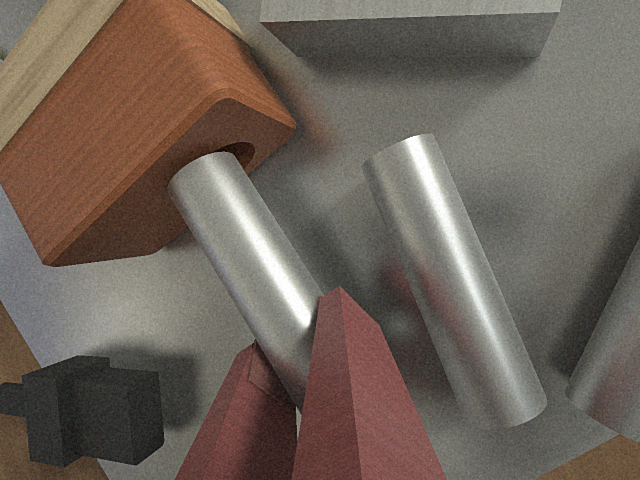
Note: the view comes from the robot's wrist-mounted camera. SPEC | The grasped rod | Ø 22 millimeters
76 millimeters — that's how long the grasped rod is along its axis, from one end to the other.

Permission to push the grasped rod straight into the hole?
No. Move the grasped rod 7 mm to the right and 6 mm away from the viewer. Then slide it straight in.
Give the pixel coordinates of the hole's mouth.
(222, 166)
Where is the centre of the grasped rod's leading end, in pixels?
(202, 175)
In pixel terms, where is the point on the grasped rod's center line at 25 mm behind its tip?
(246, 246)
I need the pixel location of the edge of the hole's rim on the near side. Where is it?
(214, 150)
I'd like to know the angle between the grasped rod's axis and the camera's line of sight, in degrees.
66
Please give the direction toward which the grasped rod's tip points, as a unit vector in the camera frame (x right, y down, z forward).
[-0.54, -0.83, 0.15]
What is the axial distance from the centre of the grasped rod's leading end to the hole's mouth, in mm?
2
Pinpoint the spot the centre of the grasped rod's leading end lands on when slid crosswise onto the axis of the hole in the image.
(226, 172)
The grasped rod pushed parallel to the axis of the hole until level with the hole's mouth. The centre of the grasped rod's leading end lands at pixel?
(198, 169)
